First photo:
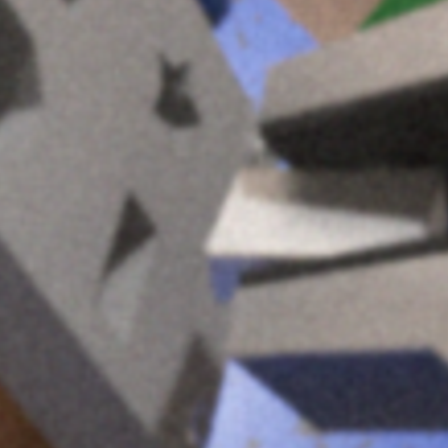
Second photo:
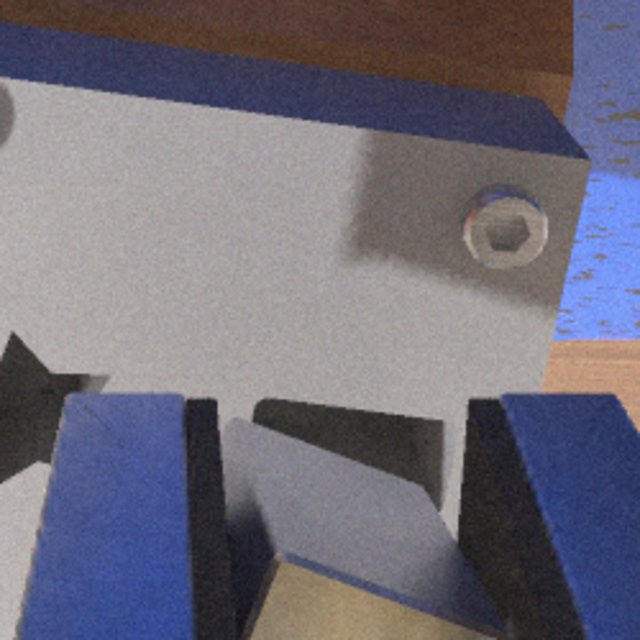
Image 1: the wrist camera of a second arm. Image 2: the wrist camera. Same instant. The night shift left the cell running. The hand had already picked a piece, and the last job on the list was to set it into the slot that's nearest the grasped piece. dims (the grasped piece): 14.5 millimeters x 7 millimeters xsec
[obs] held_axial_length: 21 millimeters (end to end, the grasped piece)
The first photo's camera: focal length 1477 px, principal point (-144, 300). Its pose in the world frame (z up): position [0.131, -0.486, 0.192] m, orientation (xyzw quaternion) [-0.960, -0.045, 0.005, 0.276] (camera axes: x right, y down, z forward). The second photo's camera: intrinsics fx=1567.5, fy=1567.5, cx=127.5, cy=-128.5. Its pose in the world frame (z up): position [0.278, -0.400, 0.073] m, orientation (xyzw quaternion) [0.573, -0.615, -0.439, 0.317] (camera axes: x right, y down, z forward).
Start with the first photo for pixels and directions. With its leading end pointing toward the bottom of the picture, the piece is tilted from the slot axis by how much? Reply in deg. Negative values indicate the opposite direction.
-7

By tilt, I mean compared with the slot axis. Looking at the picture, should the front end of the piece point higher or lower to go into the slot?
lower

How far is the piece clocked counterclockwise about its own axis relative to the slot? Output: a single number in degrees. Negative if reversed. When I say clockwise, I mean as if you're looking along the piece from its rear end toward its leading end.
-13

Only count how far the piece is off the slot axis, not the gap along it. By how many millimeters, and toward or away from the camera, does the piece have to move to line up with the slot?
4.6 mm toward the camera.

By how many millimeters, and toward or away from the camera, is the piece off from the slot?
4.6 mm away from the camera.

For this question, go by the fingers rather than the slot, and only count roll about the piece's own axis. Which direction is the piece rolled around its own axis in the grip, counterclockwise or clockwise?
Clockwise

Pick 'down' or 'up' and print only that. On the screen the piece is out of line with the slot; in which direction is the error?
up

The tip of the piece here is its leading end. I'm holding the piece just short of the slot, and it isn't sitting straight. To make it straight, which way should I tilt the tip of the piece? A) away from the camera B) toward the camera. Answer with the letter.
A

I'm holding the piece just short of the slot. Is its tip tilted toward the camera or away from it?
Toward the camera.
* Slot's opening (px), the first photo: (127, 264)
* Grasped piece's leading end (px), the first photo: (226, 234)
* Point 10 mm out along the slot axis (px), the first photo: (215, 256)
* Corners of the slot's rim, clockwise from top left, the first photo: (129, 186), (159, 231), (126, 344), (93, 300)
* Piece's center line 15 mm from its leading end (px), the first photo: (375, 238)
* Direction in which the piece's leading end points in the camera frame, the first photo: [-0.86, -0.05, 0.51]
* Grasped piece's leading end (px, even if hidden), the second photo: (309, 498)
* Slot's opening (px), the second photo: (349, 457)
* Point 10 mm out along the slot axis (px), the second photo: (372, 540)
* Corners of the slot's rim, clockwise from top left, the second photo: (256, 395), (461, 422), (441, 517), (238, 491)
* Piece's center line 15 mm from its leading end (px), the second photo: (355, 606)
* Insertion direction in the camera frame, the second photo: [-0.02, -0.20, 0.98]
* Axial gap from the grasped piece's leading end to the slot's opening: 9.3 mm
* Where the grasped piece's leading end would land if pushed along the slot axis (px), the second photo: (292, 423)
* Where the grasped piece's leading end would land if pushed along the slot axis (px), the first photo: (146, 243)

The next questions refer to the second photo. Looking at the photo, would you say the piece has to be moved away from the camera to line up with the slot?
Yes
